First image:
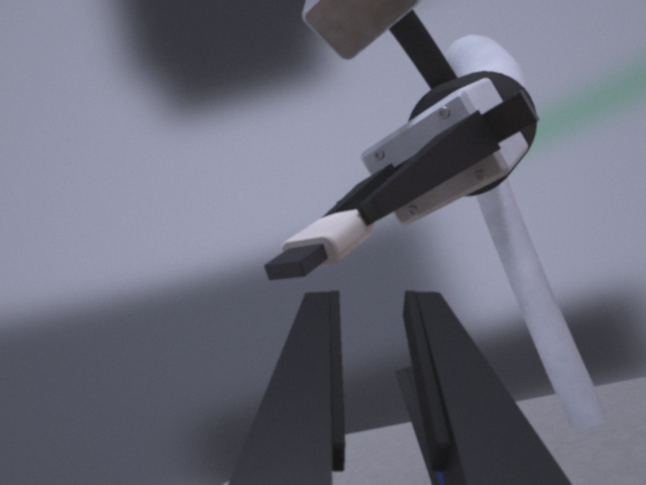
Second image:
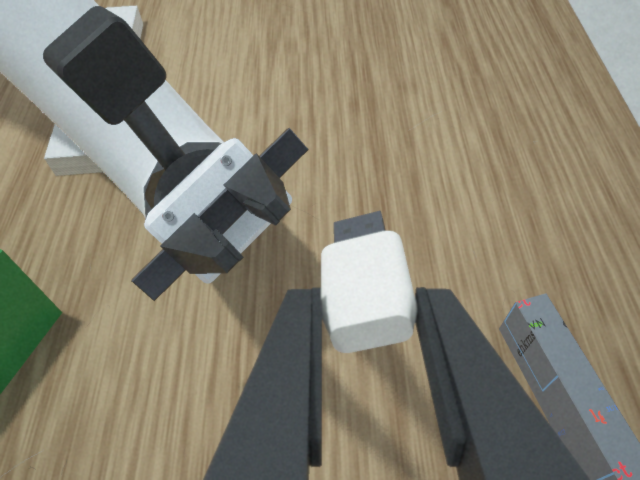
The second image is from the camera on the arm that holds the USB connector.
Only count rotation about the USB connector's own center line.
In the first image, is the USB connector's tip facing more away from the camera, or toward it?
Toward
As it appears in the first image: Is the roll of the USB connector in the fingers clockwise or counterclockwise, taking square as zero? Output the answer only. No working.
Clockwise
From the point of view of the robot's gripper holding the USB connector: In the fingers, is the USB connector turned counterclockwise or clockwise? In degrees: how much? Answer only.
16 degrees counterclockwise
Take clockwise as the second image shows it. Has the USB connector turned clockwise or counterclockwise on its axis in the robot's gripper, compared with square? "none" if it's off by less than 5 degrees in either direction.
Counterclockwise
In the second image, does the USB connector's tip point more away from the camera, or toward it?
Away
